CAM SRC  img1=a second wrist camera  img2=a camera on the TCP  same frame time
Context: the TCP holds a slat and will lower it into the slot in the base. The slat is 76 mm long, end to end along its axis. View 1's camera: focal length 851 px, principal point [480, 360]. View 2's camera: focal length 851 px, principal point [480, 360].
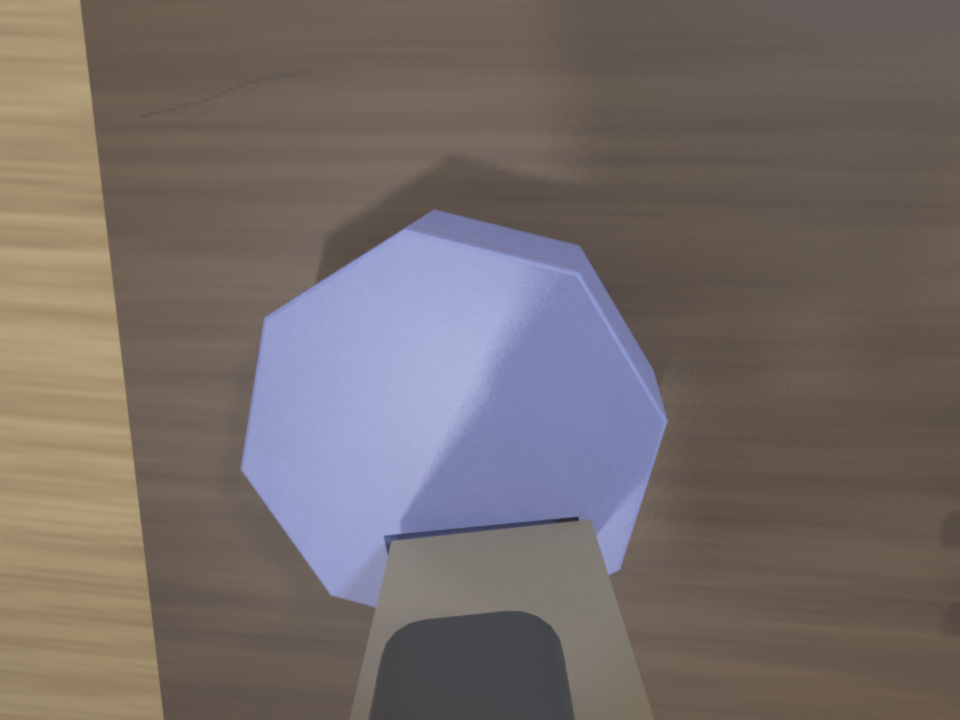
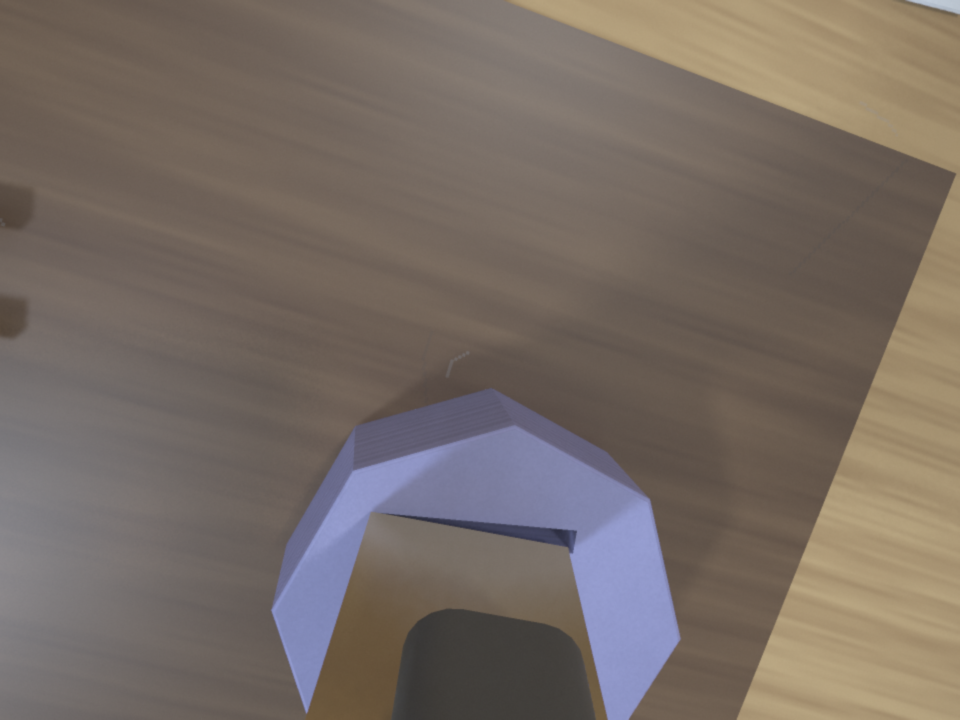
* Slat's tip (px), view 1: [492, 540]
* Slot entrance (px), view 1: [481, 537]
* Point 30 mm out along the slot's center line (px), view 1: [459, 629]
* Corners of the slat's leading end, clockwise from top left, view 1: [391, 540], [591, 519], [593, 541], [394, 562]
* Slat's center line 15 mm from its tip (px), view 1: [493, 578]
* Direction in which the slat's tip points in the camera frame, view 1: [0.00, -0.22, 0.98]
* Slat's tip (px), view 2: [467, 539]
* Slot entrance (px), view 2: [479, 533]
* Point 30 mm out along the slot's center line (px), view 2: [503, 609]
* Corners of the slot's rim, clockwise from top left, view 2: [381, 513], [577, 530], [573, 553], [378, 537]
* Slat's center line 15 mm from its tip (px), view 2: [466, 577]
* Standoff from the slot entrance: 2 mm
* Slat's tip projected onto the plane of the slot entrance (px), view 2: [466, 534]
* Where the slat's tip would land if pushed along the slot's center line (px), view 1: [493, 534]

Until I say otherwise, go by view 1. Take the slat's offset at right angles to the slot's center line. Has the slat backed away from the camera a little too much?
No

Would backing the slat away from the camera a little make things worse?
No

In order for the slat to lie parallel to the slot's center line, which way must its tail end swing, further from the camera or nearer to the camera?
Further

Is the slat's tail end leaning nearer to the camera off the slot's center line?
Yes

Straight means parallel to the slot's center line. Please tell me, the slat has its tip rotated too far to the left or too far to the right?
Too far to the left.

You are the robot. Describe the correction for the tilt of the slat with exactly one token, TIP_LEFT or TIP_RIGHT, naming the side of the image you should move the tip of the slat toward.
TIP_RIGHT

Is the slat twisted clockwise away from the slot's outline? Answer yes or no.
Yes

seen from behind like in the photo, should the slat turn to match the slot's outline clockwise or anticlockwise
anticlockwise

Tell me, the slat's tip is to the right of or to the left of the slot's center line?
Right

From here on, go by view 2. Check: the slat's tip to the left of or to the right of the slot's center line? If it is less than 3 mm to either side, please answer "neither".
neither
